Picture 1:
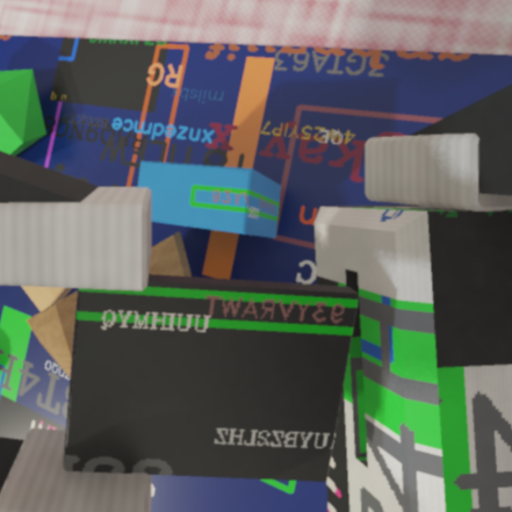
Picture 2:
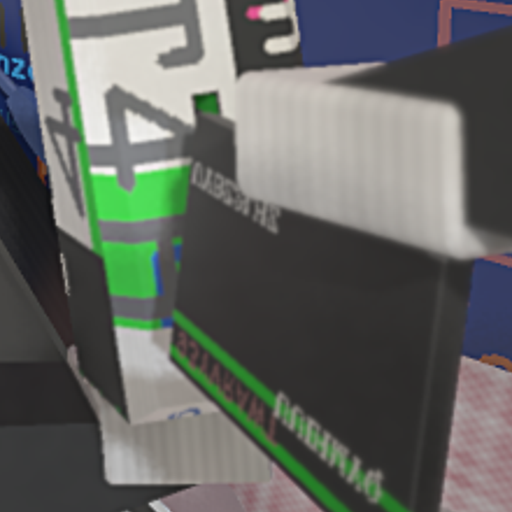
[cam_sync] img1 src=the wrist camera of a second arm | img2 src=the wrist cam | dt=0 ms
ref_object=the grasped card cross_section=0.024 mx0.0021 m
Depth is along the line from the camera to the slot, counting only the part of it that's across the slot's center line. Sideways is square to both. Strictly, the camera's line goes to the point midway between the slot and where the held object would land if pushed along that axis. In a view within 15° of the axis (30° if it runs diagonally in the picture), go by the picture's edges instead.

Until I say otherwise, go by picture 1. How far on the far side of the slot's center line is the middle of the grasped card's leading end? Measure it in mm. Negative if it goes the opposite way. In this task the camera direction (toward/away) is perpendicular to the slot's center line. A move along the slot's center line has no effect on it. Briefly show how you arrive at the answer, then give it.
Picture 1: leading end at (338, 385), slot at (356, 365)
Picture 2: leading end at (192, 237), slot at (223, 214)
Let g be the gap along the axis, d the offset away from picture 1's camera, and s the offset downward in picture 1
s ≈ 2.2 mm
In picture 1 it looks 2.3 mm out along the axis: 0.87 g + 0.48 d - 0.01 s = 2.3
In picture 2 it looks 3.2 mm across the axis (down is positive): -0.8 d - 0.6 s = 3.2
Solving: g = 5.8 mm, d = -5.6 mm
So: -5.6
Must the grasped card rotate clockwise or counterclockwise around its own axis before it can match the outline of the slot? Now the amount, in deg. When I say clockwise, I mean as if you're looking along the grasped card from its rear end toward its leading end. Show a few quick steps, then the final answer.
Across its leading end, its midline runs from (323, 475) to (355, 290)
Matched to the slot, that would run from (335, 489) to (342, 283)
So it's rolled about 13° clockwise
So: 13° counterclockwise
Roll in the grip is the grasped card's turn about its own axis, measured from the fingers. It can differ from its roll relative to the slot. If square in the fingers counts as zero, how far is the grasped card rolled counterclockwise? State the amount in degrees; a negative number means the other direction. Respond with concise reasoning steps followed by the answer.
Across its leading end, its midline runs from (323, 475) to (355, 290)
Square in the fingers, that would run from (328, 482) to (349, 286)
So it's rolled about 6° clockwise
So: -6
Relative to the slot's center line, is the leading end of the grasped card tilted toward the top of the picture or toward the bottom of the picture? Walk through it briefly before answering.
Leading end at (338, 385)
30 mm back along its center line: (88, 372)
If it were straight, that would be at (87, 397)
The difference has a component of 24.3 px toward the top of the picture
At about 9.34 px/mm, that's 24.3 / 9.34 = 2.6 mm
Its rear end leans asin(2.6 / 30) = 5° that way, so its leading end points toward the bottom of the picture
So: Down
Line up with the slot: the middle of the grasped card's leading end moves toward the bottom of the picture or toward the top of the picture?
Up
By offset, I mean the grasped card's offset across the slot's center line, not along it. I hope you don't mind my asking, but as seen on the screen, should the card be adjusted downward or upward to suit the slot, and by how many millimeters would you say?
Upward, 2.2 mm
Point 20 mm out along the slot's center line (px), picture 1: (206, 372)
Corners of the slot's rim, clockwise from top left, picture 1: (345, 268), (357, 272), (368, 468), (355, 457)
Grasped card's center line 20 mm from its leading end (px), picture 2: (324, 331)
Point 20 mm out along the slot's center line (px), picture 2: (351, 274)
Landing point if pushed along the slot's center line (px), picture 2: (163, 222)
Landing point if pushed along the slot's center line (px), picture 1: (385, 383)
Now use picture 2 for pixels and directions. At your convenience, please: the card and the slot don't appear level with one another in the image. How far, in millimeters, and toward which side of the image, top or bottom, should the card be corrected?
Toward the top, 3.3 mm
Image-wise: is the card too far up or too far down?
Too far down
